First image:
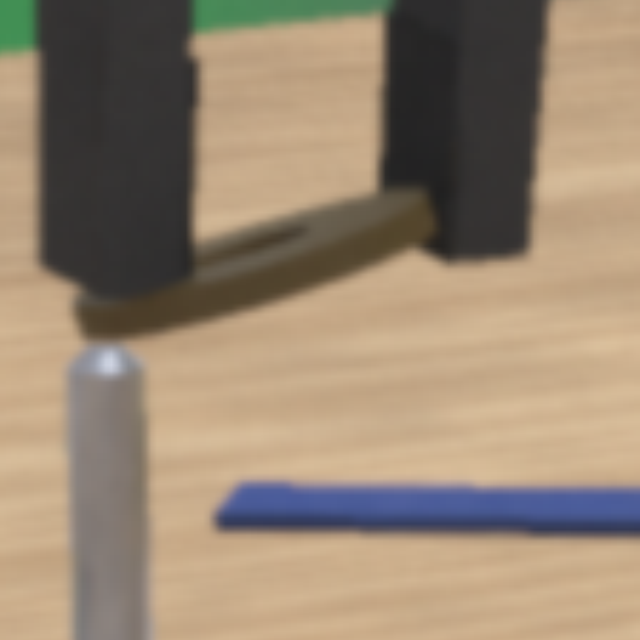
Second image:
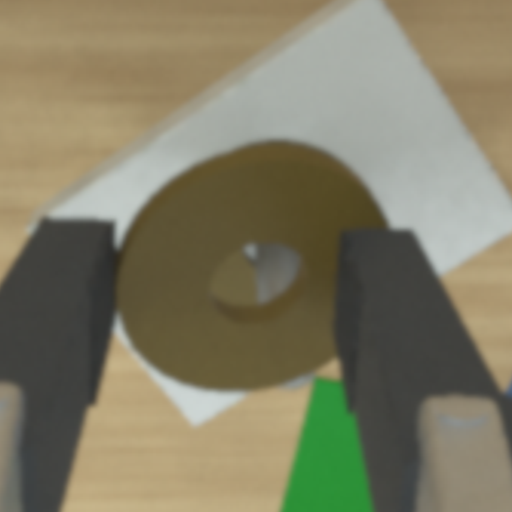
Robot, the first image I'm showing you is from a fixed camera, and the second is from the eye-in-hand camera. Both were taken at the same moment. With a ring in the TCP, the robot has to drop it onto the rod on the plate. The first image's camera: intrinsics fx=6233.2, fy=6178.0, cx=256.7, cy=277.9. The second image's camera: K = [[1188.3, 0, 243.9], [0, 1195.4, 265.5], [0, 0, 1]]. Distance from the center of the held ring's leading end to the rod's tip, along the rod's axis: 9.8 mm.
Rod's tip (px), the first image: (104, 348)
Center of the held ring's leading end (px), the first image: (259, 284)
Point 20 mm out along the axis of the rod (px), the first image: (99, 165)
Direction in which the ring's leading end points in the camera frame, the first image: [0.30, 0.95, 0.12]
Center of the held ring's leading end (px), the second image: (252, 266)
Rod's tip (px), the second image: (290, 373)
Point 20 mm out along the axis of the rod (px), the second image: (297, 448)
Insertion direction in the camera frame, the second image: [-0.02, -0.43, 0.90]
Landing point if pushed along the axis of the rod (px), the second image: (250, 237)
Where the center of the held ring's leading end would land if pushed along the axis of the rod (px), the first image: (261, 375)
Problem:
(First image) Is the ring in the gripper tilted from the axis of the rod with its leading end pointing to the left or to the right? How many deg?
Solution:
Right, 16°
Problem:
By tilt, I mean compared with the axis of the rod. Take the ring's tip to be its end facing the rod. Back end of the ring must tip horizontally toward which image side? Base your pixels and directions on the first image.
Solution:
Right
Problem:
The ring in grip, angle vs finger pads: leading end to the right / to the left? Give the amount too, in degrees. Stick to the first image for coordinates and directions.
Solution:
Hard to tell from this view: probably between 11° left and 28° right. I'd look again from closer, or from another side.
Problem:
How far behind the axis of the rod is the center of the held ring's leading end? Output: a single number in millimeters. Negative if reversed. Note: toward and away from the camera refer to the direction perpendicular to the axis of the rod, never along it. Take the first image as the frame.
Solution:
-16.9
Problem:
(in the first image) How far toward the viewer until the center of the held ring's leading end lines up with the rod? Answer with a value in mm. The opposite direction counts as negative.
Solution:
-16.9
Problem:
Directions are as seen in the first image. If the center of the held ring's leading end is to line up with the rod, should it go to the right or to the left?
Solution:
Left
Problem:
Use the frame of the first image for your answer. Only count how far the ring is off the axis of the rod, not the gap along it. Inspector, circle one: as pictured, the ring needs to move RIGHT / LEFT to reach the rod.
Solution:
Left
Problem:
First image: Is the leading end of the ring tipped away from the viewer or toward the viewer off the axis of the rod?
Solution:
Toward
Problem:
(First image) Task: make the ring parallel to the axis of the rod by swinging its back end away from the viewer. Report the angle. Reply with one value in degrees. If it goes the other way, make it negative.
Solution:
-4
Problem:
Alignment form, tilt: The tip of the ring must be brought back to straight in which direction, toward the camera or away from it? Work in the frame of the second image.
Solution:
The tip must be brought back 12° away from the camera.
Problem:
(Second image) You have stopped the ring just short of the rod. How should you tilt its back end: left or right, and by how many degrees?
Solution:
Left, 11°
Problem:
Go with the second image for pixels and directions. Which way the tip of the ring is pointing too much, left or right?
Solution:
It points too much to the left.
